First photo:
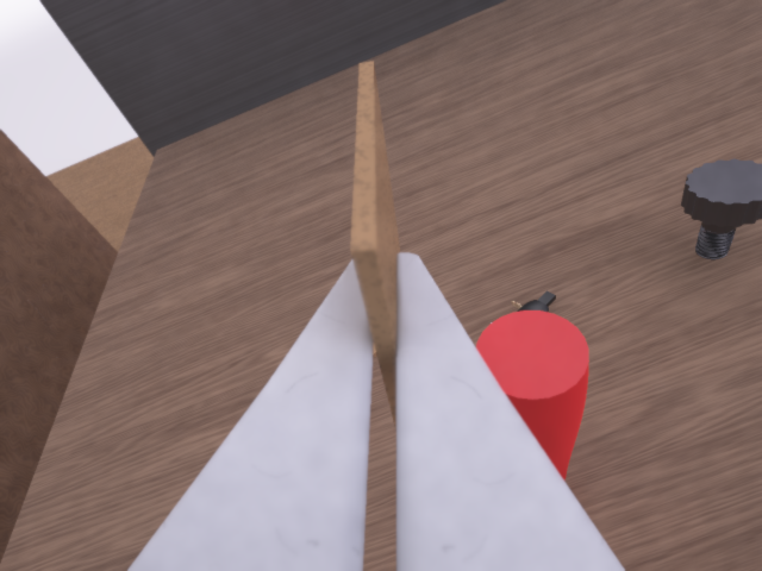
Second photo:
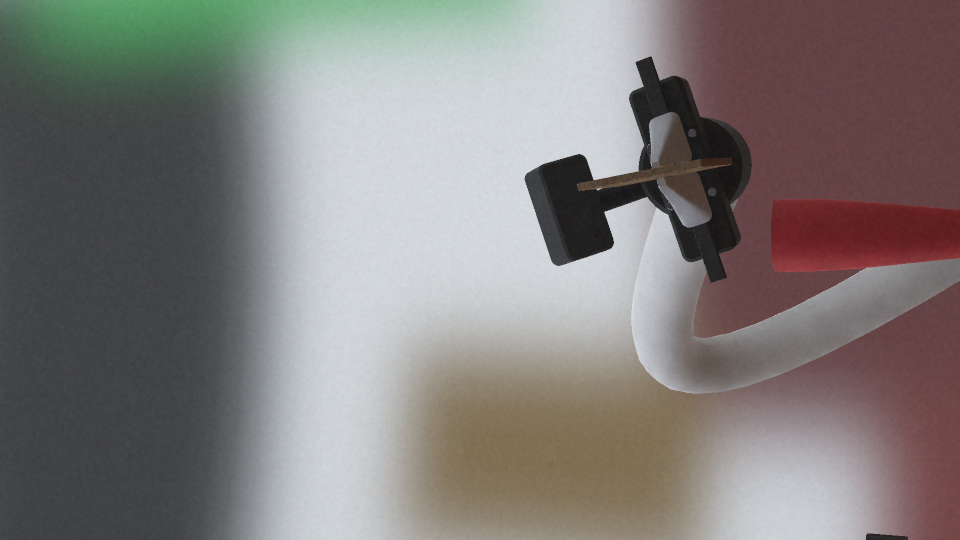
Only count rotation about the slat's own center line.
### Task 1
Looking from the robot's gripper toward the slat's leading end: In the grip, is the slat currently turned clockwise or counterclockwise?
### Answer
Counterclockwise
